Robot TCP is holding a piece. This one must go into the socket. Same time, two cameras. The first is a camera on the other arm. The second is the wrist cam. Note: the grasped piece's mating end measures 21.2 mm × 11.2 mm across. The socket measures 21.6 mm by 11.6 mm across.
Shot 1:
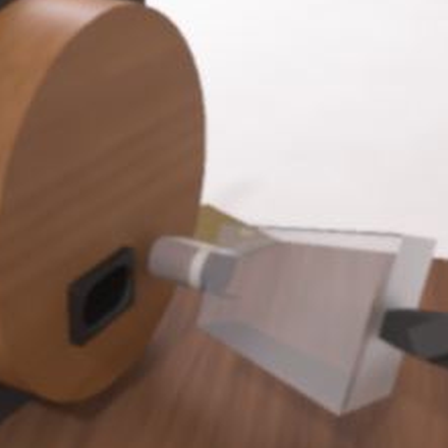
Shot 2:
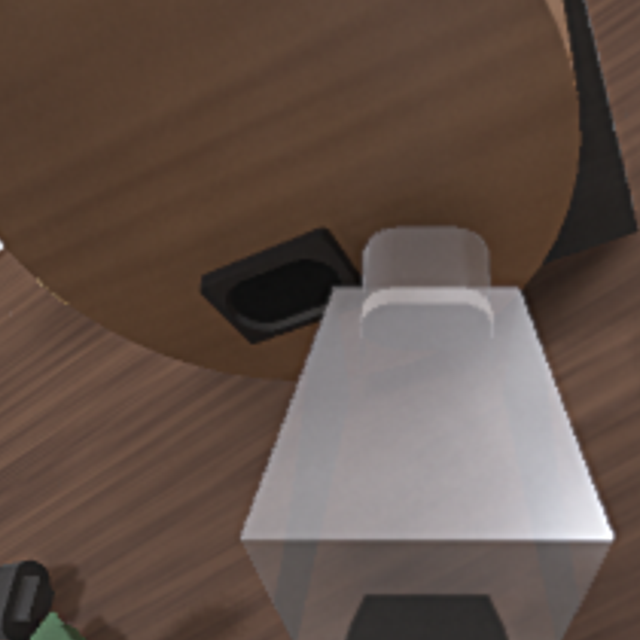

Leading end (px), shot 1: [168, 256]
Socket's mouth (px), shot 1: [108, 296]
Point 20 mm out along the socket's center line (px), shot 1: [178, 318]
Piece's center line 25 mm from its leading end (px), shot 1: [250, 280]
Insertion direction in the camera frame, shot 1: [-0.87, -0.30, 0.39]
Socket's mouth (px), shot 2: [285, 296]
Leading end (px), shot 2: [426, 252]
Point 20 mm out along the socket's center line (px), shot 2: [283, 388]
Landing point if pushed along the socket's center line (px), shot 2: [426, 245]
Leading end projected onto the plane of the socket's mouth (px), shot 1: [163, 255]
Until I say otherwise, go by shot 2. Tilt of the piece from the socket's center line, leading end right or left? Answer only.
Right
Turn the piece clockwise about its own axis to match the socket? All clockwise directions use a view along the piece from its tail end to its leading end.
No
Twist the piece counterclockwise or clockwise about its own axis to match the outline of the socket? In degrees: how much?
23° counterclockwise
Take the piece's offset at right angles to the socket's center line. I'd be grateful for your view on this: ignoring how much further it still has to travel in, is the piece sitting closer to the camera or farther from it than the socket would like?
closer
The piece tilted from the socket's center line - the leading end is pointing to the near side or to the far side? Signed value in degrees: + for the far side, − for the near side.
-1
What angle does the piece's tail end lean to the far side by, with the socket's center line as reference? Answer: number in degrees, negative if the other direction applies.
+1
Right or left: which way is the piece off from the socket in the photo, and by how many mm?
Right, 24.8 mm
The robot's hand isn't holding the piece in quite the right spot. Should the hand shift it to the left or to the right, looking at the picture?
It should shift it to the left.
